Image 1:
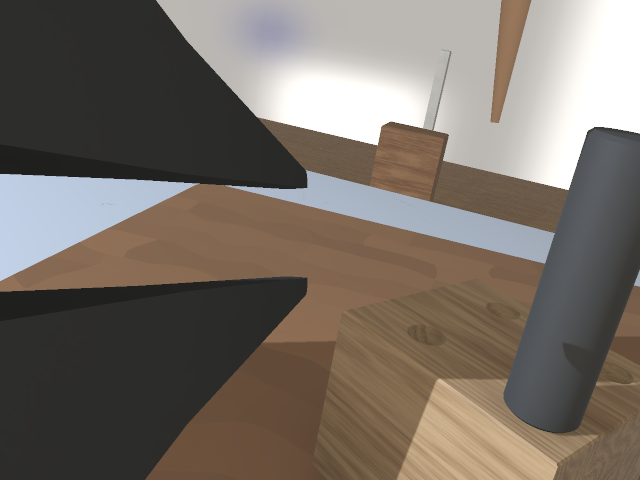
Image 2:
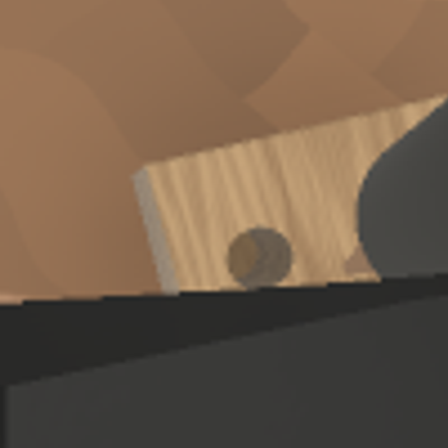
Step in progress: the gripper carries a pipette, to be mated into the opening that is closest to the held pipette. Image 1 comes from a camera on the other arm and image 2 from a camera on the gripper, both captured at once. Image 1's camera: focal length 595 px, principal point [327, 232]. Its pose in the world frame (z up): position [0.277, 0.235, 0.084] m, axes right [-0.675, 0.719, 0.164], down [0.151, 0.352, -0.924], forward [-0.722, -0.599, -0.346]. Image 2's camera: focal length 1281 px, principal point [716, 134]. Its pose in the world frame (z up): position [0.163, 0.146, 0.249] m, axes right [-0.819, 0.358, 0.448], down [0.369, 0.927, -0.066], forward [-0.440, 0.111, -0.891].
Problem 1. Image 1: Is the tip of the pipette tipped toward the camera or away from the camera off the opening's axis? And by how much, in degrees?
5.5° toward
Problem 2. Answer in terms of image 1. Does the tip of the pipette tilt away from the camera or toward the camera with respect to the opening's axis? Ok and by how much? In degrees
5.5° toward
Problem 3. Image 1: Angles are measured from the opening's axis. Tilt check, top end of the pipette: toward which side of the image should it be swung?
Right
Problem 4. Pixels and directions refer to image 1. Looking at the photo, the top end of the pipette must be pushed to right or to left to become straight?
right
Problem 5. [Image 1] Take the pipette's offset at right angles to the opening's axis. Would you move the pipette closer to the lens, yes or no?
Yes
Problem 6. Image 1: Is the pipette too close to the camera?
No.
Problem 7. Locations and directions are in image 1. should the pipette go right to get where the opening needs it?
no
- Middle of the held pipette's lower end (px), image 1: [494, 122]
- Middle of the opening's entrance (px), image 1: [426, 334]
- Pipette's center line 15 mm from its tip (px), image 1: [505, 62]
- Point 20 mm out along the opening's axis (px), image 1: [442, 272]
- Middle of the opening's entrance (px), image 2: [260, 258]
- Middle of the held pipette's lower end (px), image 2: [350, 267]
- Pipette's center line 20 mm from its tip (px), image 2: [381, 251]
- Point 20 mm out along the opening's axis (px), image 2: [275, 260]
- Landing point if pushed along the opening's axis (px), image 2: [284, 258]
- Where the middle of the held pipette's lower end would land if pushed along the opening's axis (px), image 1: [438, 333]
